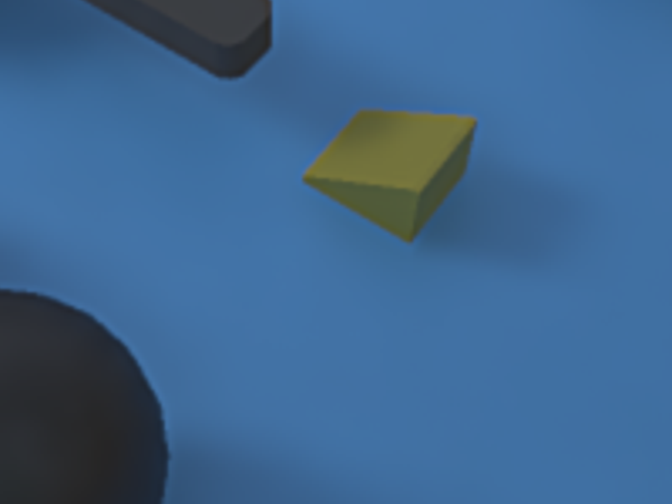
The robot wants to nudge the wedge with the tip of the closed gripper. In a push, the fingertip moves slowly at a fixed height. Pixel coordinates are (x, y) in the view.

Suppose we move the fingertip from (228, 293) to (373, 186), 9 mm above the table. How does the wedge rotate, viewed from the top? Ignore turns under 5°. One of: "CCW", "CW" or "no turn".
no turn
